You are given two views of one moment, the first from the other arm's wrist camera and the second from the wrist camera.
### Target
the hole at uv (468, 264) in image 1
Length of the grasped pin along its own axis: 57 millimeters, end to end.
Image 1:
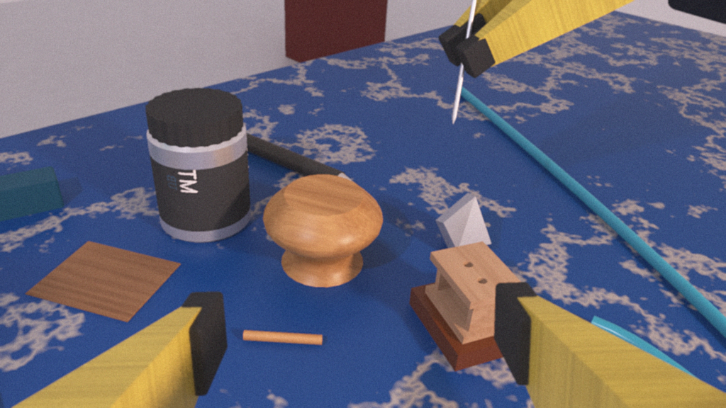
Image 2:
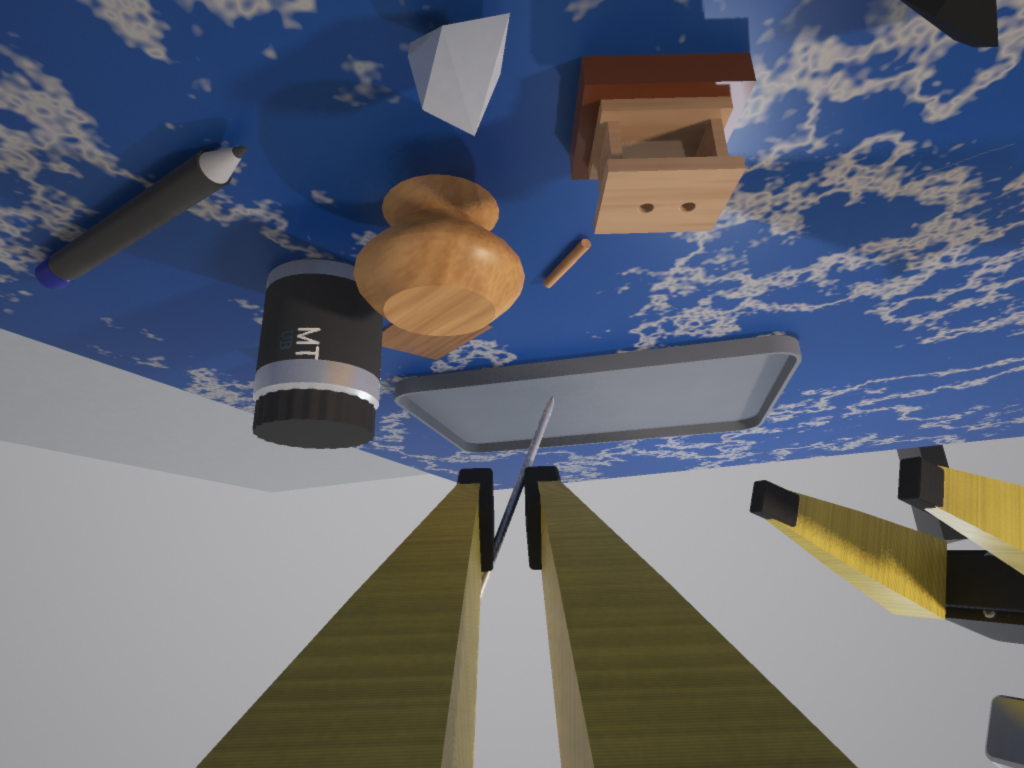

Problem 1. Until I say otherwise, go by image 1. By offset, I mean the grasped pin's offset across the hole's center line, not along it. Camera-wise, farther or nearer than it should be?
Farther

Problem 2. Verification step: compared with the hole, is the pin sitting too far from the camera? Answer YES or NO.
YES

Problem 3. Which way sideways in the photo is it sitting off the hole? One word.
left

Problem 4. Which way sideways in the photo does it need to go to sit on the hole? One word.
right

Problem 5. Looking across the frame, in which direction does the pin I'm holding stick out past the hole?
To the left.

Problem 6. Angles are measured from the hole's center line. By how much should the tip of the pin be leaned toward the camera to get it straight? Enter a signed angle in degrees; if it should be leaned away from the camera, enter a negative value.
-26°

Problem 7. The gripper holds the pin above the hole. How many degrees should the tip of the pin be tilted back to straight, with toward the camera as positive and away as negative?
-26°

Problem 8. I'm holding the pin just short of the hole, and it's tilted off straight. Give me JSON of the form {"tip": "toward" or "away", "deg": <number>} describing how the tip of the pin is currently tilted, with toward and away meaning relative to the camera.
{"tip": "toward", "deg": 26}
